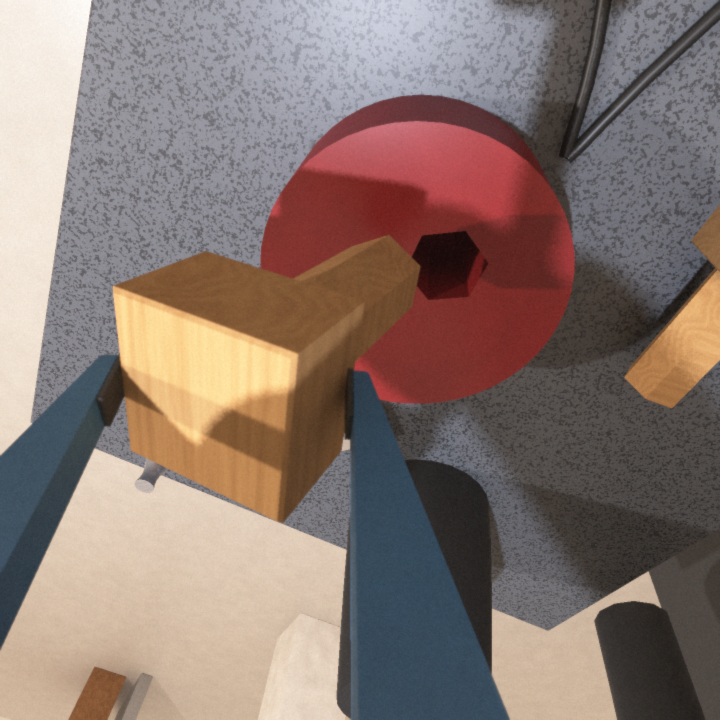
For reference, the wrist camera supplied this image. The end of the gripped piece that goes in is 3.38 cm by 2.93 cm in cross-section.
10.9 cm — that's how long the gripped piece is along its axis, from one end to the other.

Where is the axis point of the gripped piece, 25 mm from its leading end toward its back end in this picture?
[355, 296]

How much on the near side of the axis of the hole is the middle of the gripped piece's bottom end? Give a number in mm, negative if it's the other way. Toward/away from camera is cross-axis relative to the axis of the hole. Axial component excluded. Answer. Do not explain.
11.2

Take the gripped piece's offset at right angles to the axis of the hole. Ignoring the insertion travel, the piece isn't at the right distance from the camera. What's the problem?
It's too close to the camera.

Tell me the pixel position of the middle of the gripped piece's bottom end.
[382, 276]

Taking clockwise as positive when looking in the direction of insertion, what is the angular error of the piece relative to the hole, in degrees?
-15°

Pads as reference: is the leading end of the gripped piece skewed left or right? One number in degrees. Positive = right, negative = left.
27

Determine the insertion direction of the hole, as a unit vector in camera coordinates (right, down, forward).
[0.12, -0.59, 0.80]

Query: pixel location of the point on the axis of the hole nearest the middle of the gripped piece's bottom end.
[447, 305]

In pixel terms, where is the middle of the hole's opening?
[446, 267]

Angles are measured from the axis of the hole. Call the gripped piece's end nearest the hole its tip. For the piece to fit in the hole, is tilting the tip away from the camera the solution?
No

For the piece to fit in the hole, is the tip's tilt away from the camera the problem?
Yes

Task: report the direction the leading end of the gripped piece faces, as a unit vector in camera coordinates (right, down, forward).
[0.42, -0.41, 0.81]

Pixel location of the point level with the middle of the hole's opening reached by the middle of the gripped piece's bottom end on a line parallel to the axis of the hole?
[388, 241]

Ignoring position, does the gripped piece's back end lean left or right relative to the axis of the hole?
Left

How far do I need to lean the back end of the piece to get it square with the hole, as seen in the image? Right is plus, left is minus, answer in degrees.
18°
